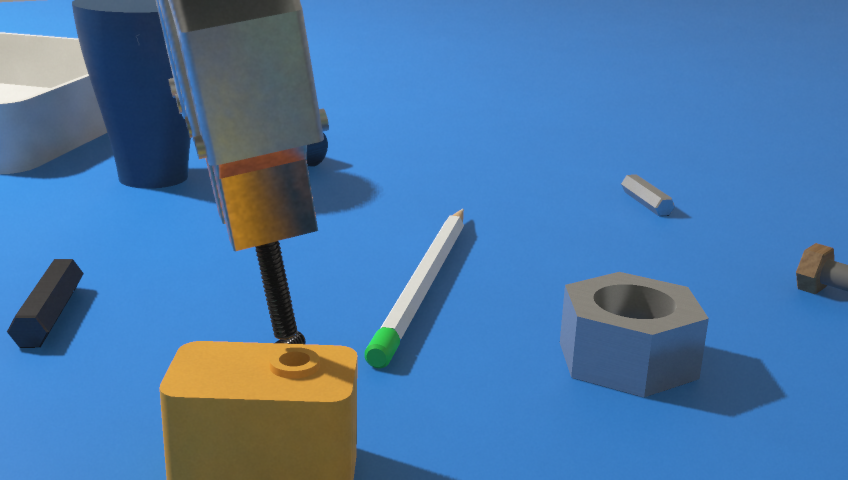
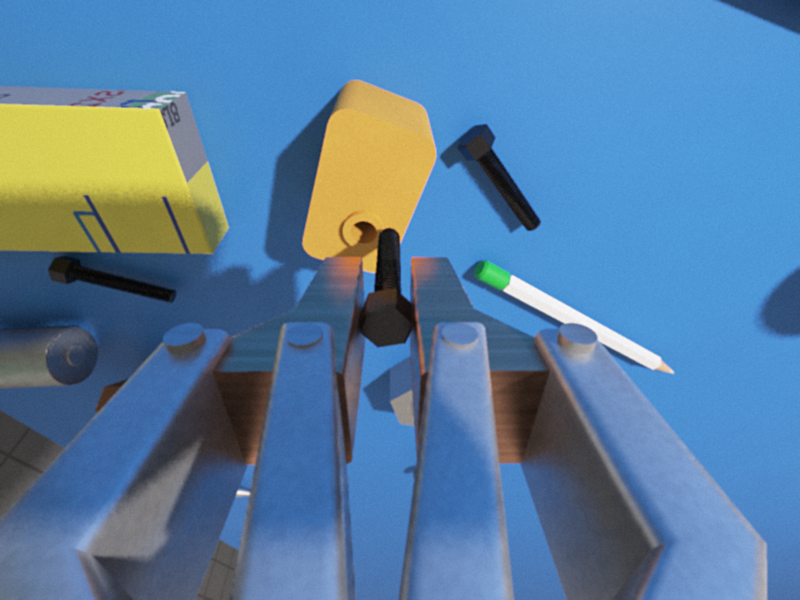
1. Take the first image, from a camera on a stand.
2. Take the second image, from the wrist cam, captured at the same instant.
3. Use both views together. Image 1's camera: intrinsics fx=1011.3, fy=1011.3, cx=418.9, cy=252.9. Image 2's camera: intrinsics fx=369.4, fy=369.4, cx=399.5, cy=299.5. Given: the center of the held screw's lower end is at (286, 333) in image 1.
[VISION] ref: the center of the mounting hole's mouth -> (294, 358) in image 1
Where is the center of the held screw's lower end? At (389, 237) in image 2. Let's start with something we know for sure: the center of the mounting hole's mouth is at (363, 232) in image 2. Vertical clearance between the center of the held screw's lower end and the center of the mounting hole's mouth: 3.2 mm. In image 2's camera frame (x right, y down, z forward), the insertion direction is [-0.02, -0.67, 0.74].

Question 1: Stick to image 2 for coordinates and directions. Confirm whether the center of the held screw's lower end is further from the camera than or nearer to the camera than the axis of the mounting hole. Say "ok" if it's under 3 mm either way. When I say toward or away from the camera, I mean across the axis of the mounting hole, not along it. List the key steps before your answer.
Image 2: tip at (389, 237), mounting hole at (363, 232)
Image 1: tip at (286, 333), mounting hole at (294, 358)
Let g be the gap along the axis, d the offset away from image 2's camera, and s the offset to the right in image 2
s ≈ 7.1 mm
In image 2 it looks 0.4 mm out along the axis: 0.53 g + 0.84 d - 0.05 s = 0.4
In image 1 it looks 6.1 mm out along the axis: 0.88 g + 0.06 d + 0.47 s = 6.1
Solving: g = 3.2 mm, d = -1.1 mm
=> ok
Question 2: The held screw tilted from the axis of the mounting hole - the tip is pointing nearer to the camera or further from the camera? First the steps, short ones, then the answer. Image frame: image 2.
If it were straight, the held screw would be seen about 33° from end-on
It's seen about 23° from end-on
Its back end leans 33 - 23 = 10° nearer to the camera, so its tip points further from the camera
=> Further
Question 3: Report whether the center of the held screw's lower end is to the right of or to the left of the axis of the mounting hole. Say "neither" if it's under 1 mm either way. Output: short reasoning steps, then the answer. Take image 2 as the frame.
Tip at (389, 237), mounting hole at (363, 232)
Gap along the axis ≈ 3.2 mm
Pushed straight in, it lands at (389, 230)
Its miss has a component of 25.2 px to the right
Scale that way ≈ 3.54 px/mm
Offset = 25.2 / 3.54 = 7.1 mm
=> Right
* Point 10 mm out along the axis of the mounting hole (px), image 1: (293, 321)
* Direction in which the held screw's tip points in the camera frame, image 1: [0.13, 0.89, 0.43]
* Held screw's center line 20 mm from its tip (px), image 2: (388, 271)
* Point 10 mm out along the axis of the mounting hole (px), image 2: (361, 253)
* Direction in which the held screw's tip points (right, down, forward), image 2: [-0.01, -0.54, 0.84]
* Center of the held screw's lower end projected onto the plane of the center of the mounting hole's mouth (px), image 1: (286, 345)
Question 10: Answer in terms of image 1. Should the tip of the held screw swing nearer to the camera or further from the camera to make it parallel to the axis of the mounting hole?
Nearer
